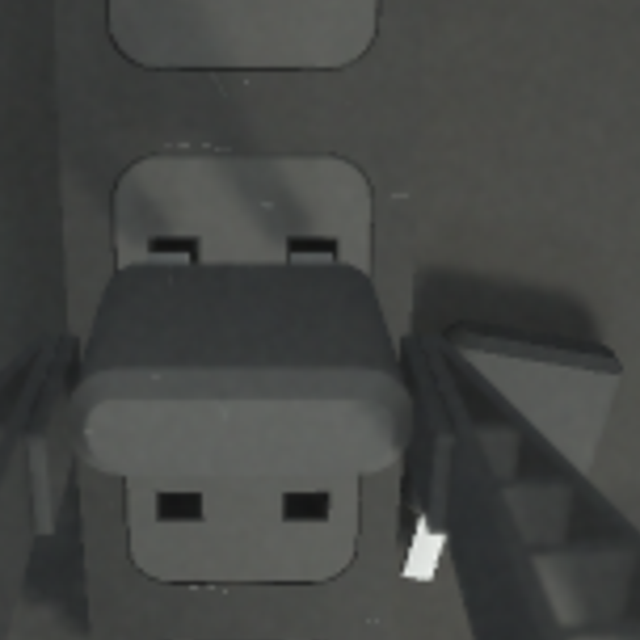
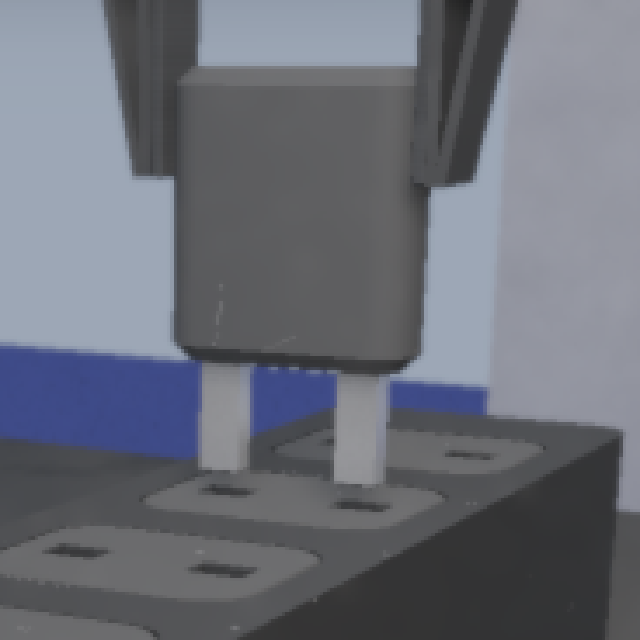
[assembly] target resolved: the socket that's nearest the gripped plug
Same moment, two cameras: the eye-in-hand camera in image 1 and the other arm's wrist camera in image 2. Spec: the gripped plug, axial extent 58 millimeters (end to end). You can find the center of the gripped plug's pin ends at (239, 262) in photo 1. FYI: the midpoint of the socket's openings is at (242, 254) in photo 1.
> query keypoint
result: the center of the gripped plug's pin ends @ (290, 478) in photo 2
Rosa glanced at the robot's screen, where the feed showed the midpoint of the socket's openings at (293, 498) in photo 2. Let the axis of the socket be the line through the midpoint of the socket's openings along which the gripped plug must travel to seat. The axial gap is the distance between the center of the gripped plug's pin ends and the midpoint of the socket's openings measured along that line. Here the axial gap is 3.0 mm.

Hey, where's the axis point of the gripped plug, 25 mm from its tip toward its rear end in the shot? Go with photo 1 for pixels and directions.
(239, 321)
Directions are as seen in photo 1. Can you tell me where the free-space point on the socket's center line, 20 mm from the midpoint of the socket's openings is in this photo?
(243, 298)
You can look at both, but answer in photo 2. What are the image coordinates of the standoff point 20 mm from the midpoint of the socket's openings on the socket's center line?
(297, 363)
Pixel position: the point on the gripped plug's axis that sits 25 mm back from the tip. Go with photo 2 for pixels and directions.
(295, 308)
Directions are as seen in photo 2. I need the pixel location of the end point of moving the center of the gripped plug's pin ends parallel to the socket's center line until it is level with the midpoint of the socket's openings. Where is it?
(289, 498)
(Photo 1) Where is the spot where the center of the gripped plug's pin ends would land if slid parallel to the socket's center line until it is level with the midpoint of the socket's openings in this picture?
(239, 256)
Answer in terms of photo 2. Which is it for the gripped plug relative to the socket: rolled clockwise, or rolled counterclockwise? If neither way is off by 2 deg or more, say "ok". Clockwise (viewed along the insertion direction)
ok
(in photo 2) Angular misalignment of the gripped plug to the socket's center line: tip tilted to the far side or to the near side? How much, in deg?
0 deg
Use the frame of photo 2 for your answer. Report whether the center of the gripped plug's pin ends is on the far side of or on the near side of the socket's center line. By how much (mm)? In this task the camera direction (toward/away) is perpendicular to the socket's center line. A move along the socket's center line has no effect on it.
near side, 0.1 mm
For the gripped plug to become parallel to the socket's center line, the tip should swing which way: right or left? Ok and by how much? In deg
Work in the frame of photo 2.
0 deg
